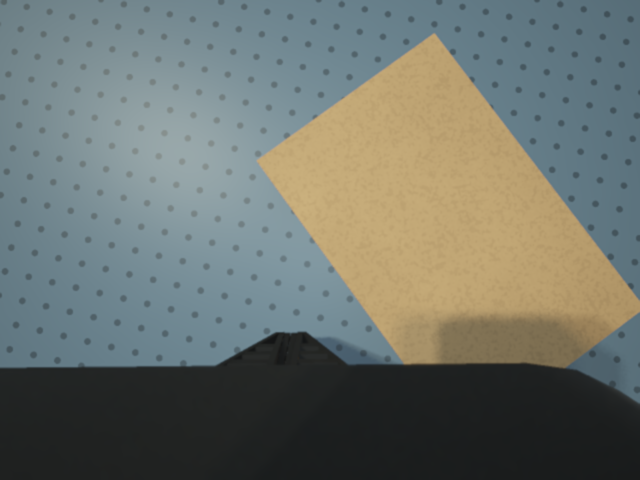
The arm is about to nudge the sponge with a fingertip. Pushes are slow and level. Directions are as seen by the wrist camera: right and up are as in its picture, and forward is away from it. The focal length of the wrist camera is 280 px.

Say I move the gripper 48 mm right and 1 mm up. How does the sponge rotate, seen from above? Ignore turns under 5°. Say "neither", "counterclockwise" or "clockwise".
counterclockwise

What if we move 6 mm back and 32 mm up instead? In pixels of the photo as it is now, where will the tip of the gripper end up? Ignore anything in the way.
(289, 240)

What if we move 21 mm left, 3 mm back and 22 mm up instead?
(225, 274)
